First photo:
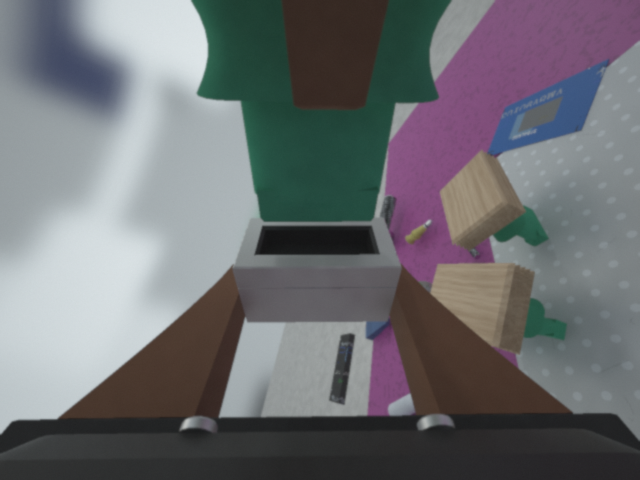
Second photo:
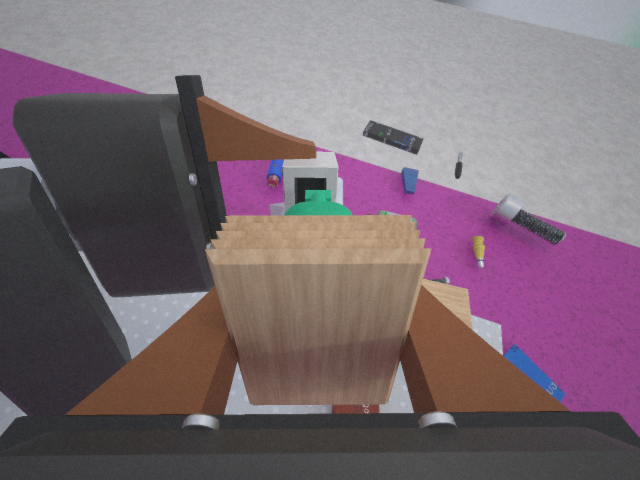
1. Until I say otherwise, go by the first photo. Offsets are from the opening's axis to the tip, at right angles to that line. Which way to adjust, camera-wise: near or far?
Near.
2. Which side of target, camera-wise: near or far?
Far.
